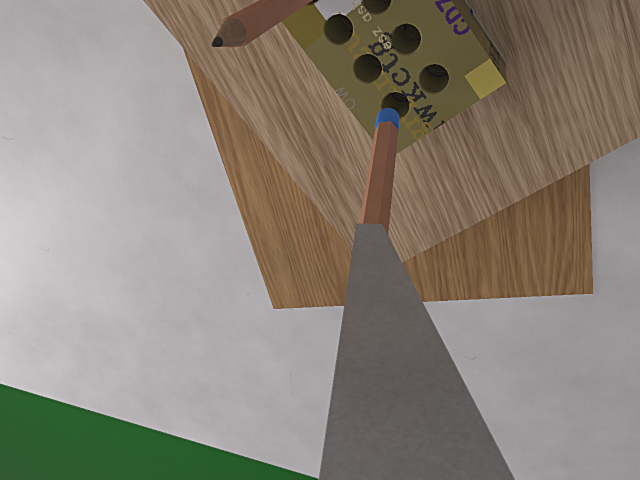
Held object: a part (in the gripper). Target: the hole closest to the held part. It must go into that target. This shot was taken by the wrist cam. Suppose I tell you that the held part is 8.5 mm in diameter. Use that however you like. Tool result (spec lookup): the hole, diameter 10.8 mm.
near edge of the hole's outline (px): [401, 93]
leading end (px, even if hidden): [388, 117]
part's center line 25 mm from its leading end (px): [384, 148]
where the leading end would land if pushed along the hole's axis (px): [393, 105]
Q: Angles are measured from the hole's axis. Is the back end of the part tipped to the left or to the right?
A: right
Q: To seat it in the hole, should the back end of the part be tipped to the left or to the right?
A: left
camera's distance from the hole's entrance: 23.7 cm
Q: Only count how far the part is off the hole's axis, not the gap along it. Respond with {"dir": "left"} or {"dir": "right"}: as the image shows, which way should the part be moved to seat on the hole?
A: {"dir": "right"}
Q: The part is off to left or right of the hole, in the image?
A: Left
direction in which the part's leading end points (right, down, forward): [0.15, -0.59, 0.79]
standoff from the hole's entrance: 13.6 mm
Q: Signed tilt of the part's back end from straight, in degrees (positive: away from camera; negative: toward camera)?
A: +2°
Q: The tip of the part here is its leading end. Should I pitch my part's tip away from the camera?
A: Yes.
